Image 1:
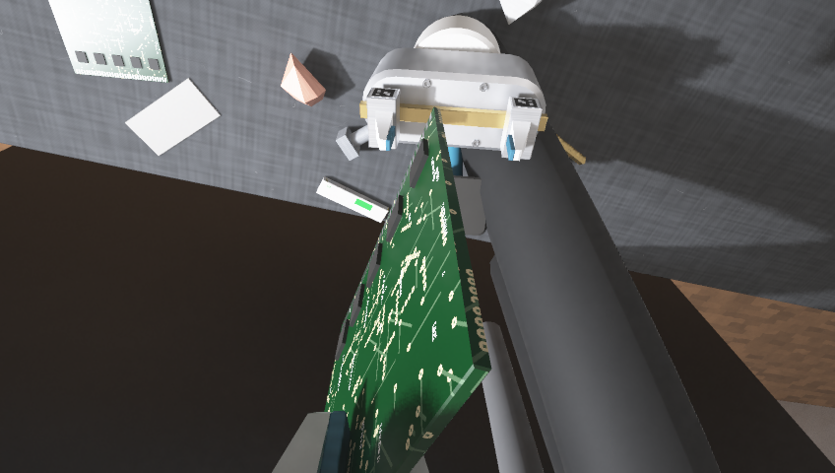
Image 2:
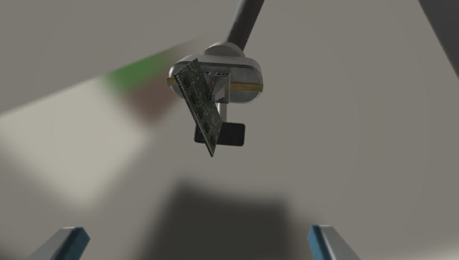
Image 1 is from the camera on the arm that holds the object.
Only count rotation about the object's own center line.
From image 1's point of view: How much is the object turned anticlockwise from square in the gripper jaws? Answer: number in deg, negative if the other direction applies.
-21.9
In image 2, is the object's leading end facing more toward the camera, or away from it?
Toward
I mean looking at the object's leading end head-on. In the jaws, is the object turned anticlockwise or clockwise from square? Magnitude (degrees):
21.9° anticlockwise
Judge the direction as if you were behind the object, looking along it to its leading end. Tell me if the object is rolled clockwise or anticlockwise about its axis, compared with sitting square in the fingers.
Clockwise
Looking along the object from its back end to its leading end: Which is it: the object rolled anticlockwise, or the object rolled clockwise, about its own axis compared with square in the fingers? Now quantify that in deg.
21.9° clockwise
